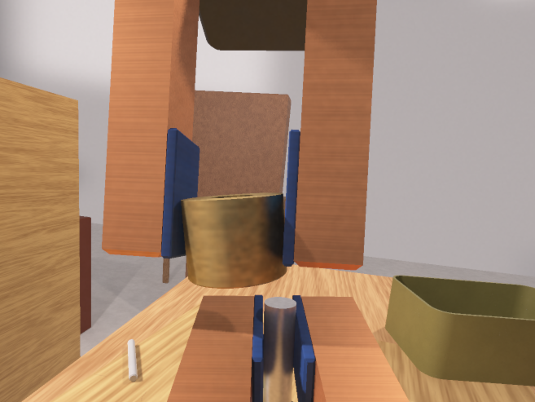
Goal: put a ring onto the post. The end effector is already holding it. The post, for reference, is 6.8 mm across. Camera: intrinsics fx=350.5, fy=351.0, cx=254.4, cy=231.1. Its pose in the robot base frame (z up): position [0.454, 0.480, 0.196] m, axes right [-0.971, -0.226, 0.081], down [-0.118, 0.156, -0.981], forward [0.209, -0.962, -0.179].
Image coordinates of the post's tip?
[280, 302]
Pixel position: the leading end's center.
[237, 273]
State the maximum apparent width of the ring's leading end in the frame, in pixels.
99 px
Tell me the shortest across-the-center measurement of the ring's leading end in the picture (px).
26 px
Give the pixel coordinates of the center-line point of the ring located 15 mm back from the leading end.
[232, 200]
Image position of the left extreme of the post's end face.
[264, 301]
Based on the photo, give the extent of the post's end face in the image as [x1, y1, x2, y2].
[264, 296, 296, 308]
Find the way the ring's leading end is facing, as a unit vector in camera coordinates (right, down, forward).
[0.06, 0.99, 0.15]
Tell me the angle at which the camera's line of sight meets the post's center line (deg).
69.3°
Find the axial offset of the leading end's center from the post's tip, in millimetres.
7 mm
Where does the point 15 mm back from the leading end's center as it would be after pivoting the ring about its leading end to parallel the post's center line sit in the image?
[239, 200]
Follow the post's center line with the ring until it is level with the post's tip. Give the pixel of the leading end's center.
[237, 304]
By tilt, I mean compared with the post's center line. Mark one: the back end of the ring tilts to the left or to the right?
left
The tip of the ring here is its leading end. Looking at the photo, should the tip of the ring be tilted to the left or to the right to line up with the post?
To the left.
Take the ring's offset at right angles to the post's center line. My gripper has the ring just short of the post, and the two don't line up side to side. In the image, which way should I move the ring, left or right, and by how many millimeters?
Right, 9 mm
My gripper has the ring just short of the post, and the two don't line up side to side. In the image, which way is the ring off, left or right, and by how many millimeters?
Left, 9 mm
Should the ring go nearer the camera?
No
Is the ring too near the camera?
Yes
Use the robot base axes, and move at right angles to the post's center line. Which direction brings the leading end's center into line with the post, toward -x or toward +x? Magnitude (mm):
-x, 8 mm
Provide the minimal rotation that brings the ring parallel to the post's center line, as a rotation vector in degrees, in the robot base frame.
[0, -5, 0]
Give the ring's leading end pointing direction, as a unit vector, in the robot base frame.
[-0.15, 0.00, -0.99]
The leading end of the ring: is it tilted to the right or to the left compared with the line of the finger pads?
Right
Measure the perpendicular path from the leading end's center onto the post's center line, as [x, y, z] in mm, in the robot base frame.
[-8.5, -3.6, 0.5]
